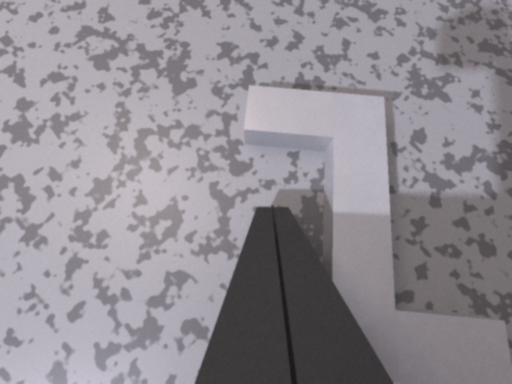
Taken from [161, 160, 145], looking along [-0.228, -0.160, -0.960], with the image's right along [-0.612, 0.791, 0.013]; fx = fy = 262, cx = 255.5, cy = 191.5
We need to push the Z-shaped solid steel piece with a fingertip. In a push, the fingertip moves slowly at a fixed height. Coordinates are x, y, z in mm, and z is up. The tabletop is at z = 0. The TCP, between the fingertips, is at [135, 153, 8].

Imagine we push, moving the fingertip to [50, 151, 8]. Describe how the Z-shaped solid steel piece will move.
It slides, and turns clockwise by about 15° (seen from above).
